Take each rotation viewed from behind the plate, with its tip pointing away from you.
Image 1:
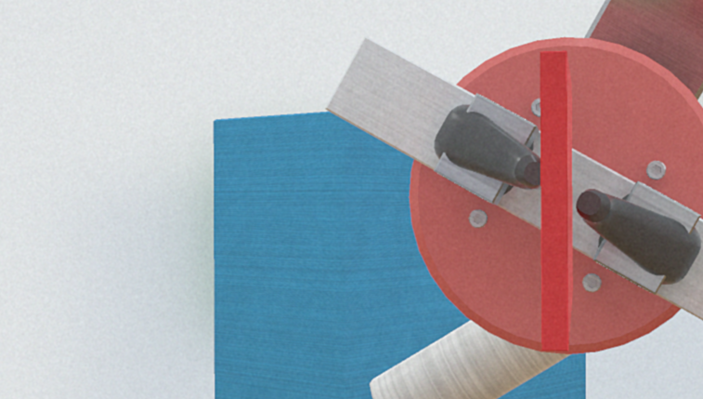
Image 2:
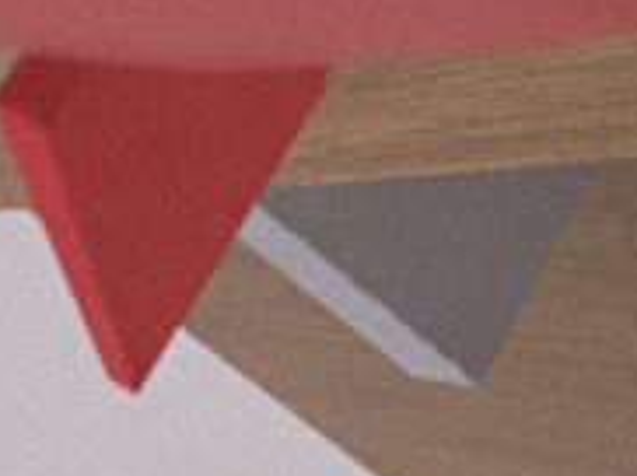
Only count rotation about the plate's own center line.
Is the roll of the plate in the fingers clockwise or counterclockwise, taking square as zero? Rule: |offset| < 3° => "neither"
clockwise
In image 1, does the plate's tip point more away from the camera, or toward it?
toward
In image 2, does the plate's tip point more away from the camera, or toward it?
away
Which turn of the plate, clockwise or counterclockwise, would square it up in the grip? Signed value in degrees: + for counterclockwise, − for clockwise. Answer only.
29
